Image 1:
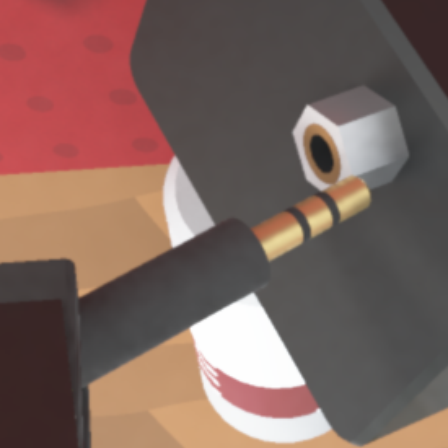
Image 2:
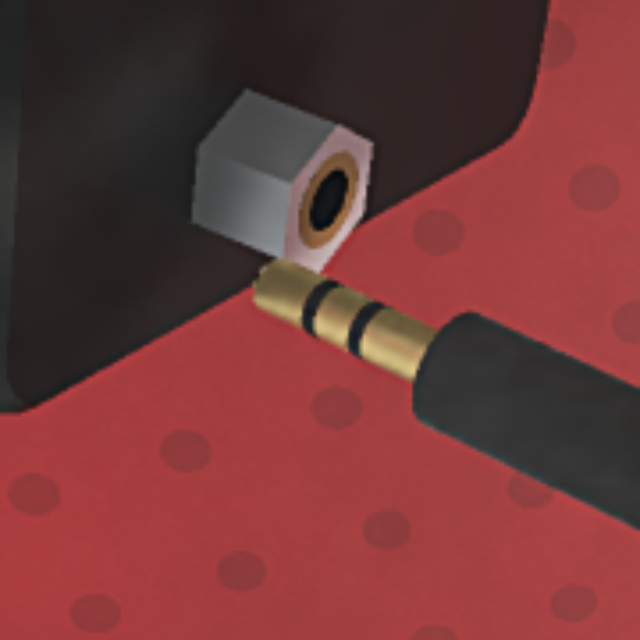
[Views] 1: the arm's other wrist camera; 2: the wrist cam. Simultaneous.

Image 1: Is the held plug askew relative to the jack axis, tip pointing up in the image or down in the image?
up
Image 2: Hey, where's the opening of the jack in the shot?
(328, 199)
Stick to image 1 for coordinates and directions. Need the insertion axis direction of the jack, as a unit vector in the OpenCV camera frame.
[0.90, -0.33, 0.29]
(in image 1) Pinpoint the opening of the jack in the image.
(321, 153)
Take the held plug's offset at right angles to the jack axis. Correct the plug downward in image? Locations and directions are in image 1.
No
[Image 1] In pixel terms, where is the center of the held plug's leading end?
(362, 189)
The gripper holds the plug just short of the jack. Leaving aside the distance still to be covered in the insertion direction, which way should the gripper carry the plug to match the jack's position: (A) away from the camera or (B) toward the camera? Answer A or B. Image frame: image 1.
A
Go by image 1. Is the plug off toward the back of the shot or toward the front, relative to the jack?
Toward the front
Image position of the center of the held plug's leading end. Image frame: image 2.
(267, 281)
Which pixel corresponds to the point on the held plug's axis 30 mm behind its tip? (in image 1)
(103, 329)
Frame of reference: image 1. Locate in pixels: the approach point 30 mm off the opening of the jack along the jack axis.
(54, 251)
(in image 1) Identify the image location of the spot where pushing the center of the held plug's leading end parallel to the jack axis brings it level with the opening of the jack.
(364, 188)
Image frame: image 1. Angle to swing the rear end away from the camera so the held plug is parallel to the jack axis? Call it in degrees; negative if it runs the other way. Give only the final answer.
1
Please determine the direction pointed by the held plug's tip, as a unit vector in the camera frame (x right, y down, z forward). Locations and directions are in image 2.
[-0.85, -0.37, 0.37]
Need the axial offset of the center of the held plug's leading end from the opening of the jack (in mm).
0.3 mm
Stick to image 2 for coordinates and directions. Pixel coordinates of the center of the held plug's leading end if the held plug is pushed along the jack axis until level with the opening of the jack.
(263, 279)
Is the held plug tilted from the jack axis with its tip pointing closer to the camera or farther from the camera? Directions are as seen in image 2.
farther
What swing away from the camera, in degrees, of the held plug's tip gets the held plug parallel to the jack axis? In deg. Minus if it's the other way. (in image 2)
-6
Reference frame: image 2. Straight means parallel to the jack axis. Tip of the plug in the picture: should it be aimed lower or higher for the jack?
lower
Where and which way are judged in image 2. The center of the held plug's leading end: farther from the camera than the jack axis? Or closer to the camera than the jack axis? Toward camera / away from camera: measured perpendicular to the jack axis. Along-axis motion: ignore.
closer
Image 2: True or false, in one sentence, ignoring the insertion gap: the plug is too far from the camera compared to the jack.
False, it is not too far from the camera.
